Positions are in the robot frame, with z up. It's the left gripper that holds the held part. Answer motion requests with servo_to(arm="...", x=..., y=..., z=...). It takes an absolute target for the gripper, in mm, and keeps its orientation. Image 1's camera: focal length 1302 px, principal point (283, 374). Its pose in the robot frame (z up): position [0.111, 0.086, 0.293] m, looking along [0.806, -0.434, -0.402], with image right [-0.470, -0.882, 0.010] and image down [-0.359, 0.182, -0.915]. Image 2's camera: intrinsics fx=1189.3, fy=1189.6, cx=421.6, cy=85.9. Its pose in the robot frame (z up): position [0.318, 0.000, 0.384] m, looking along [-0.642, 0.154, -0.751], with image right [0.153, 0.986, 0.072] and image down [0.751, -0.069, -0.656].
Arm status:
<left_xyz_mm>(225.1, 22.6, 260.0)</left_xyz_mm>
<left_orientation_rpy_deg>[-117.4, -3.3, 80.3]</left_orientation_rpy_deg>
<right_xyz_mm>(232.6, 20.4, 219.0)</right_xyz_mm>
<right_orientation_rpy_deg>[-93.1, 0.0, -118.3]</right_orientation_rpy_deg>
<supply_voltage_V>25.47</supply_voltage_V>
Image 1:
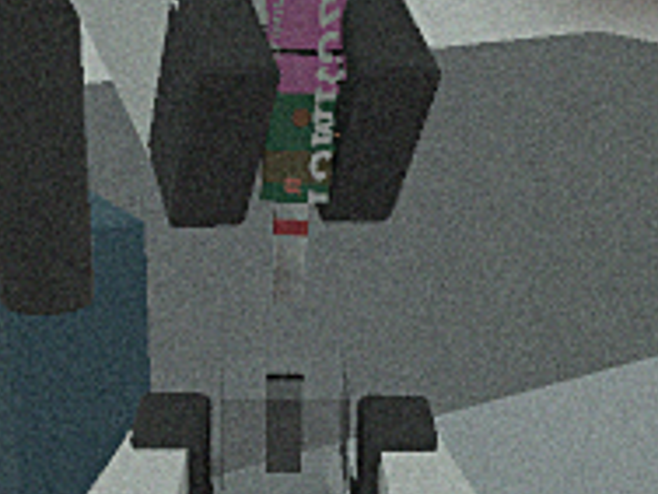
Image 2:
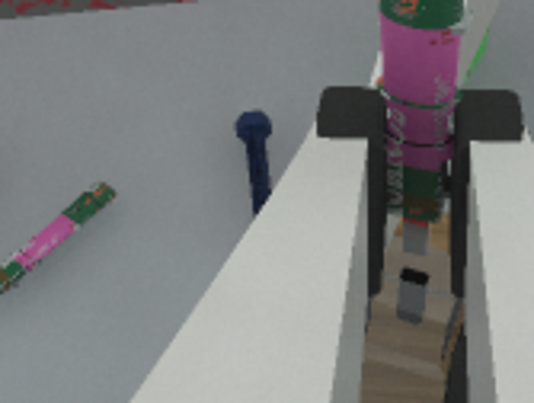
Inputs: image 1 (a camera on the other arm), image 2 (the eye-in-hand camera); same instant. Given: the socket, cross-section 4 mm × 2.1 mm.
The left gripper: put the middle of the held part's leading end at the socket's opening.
servo_to(arm="left", x=224.2, y=23.1, z=251.4)

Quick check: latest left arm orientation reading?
[-117.4, -3.3, 80.3]

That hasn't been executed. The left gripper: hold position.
servo_to(arm="left", x=225.1, y=22.6, z=260.0)
